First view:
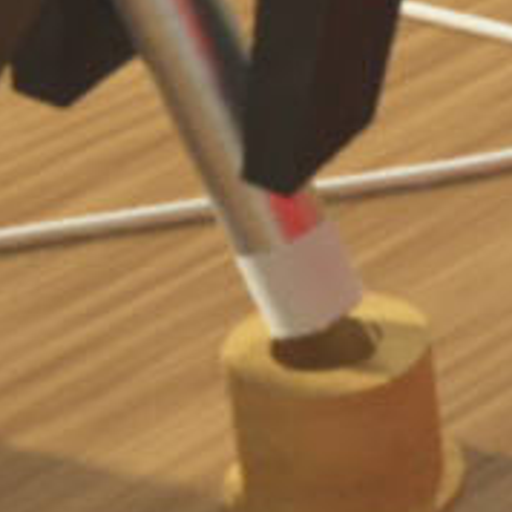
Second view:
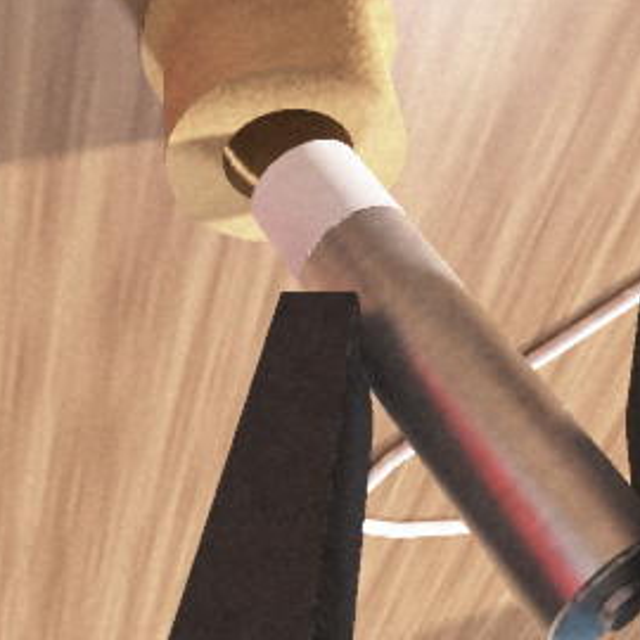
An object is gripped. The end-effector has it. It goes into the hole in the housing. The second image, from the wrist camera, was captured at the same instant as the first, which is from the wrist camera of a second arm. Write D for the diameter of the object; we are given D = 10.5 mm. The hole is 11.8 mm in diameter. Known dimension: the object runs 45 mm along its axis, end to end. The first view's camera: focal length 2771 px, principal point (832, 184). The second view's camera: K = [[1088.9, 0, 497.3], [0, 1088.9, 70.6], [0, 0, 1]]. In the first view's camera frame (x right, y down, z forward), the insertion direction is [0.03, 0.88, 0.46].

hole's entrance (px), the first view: (326, 343)
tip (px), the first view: (320, 315)
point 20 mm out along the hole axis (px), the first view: (302, 173)
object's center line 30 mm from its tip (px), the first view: (198, 56)
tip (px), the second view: (303, 185)
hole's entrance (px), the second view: (289, 158)
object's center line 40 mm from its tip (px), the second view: (578, 546)
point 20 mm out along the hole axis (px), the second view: (315, 334)
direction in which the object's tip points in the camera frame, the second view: [-0.57, -0.54, 0.62]
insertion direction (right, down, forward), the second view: [-0.25, -0.62, 0.75]
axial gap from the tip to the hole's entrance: 3 mm
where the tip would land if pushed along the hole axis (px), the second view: (300, 164)
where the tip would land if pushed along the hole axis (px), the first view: (323, 337)
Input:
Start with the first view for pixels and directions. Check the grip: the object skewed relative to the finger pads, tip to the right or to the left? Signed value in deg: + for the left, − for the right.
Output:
-35
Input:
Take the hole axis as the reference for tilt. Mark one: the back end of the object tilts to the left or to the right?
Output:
left
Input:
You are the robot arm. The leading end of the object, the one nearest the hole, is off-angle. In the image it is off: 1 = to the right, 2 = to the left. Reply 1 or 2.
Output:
1
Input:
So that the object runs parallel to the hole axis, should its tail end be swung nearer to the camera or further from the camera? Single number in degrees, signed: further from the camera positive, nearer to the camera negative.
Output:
-12
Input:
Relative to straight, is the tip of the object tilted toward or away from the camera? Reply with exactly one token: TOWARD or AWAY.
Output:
TOWARD
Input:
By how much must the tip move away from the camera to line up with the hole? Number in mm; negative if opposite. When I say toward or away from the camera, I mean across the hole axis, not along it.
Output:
-1
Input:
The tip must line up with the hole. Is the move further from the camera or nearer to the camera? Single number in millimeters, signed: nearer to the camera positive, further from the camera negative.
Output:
+1
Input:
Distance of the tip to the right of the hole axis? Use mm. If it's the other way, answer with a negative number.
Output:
0
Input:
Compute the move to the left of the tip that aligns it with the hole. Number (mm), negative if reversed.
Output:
0
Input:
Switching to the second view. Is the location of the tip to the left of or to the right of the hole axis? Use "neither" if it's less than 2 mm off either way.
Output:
neither
